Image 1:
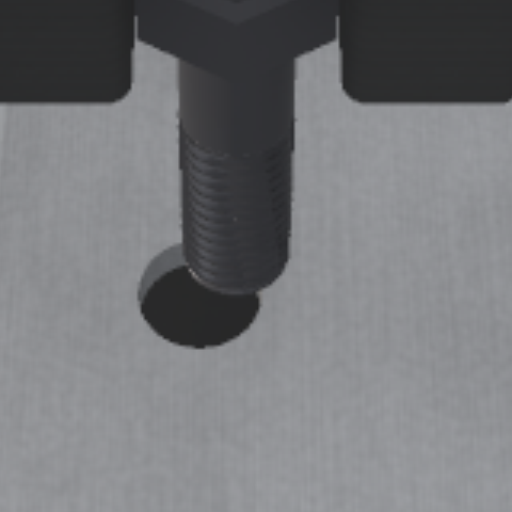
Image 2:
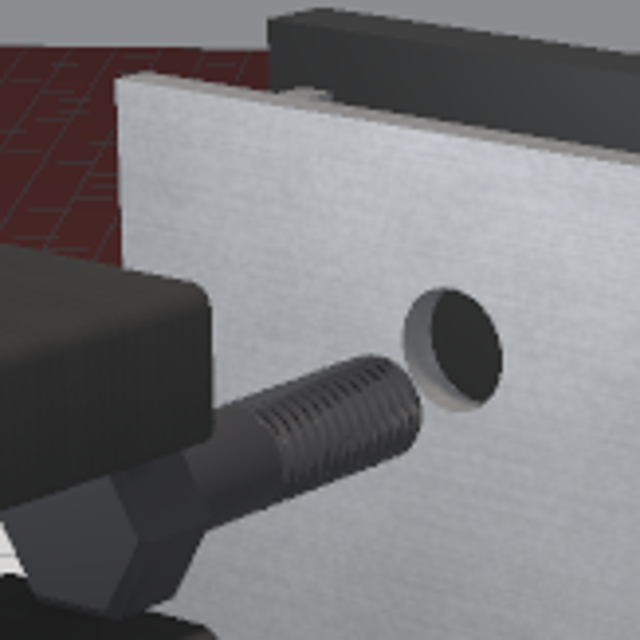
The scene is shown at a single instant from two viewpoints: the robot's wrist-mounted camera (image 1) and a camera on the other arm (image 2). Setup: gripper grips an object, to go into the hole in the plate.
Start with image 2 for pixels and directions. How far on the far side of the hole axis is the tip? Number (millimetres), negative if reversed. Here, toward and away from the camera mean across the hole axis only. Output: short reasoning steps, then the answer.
Image 2: tip at [381, 405], hole at [452, 350]
Image 1: tip at [236, 252], hole at [200, 292]
Let g be the gap along the axis, d the offset away from image 2's camera, and s the offset downward in image 2
s ≈ 2.1 mm
In image 2 it looks 6.2 mm out along the axis: 0.65 g + 0.76 d = 6.2
In image 1 it looks 2.8 mm out along the axis: 0.51 g - 0.79 d + 0.32 s = 2.8
Solving: g = 7.2 mm, d = 2.0 mm
Answer: 2.0
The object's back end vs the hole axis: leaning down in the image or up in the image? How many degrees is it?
1° down
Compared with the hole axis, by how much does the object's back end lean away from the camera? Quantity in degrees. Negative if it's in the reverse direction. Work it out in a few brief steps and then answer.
Tip at [381, 405]
30 mm back along its center line: [114, 506]
If it were straight, that would be at [100, 502]
The difference has a component of 11.5 px closer to the camera
At about 10.33 px/mm, that's 11.5 / 10.33 = 1.1 mm
Its back end leans asin(1.1 / 30) = 2° that way, so its tip points farther from the camera
Answer: -2
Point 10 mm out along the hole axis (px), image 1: [198, 220]
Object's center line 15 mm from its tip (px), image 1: [236, 126]
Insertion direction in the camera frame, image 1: [0.00, 0.66, 0.75]
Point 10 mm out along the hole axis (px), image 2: [366, 379]
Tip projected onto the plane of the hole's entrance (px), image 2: [442, 384]
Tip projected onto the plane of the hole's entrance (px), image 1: [236, 303]
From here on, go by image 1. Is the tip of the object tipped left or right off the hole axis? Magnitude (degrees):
0°
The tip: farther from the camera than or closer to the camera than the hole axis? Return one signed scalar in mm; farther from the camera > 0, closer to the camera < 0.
-1.0
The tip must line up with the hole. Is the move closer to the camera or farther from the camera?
Farther
